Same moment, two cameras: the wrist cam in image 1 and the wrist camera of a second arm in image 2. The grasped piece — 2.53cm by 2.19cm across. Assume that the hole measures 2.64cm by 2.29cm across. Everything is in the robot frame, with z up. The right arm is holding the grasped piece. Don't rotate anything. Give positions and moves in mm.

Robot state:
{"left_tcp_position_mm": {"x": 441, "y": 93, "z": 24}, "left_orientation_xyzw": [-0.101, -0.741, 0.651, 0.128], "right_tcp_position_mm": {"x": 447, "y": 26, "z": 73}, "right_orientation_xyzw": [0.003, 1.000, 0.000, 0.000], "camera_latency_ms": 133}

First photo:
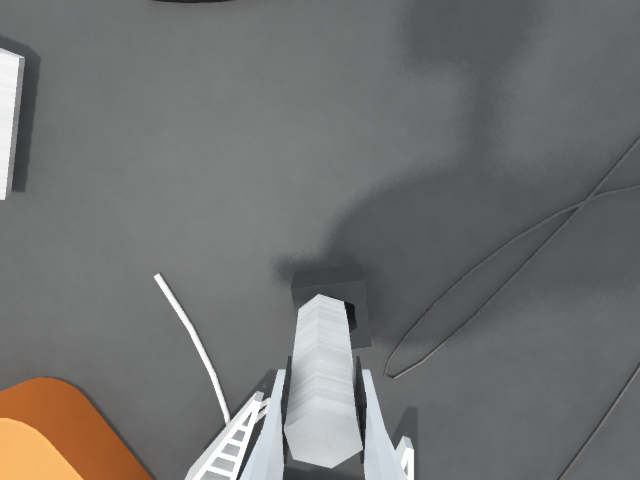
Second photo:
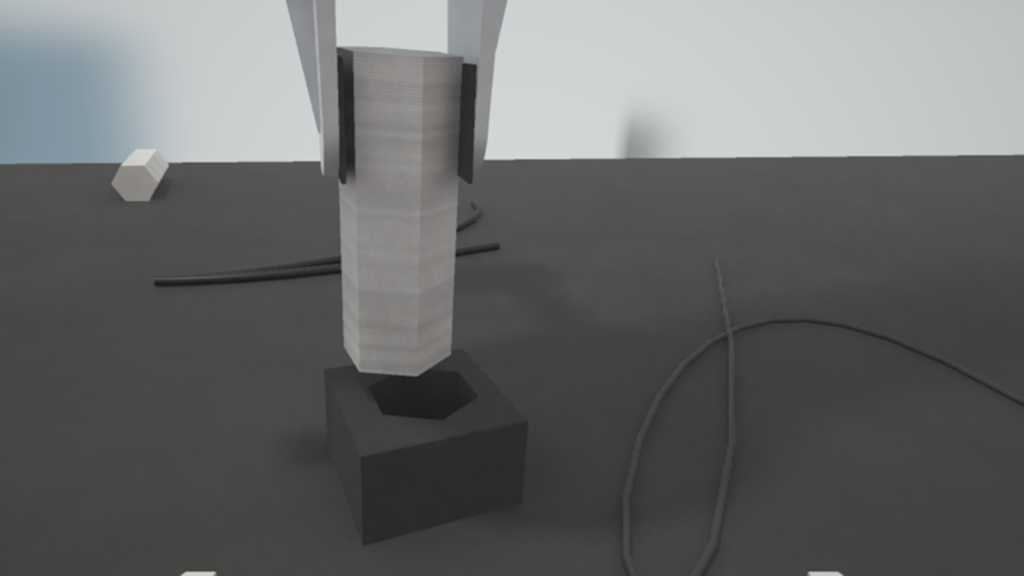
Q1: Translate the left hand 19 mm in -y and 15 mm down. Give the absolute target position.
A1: {"x": 441, "y": 74, "z": 9}
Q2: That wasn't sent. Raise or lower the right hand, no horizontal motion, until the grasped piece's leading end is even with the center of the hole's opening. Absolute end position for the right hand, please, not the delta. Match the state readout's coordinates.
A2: {"x": 447, "y": 26, "z": 65}
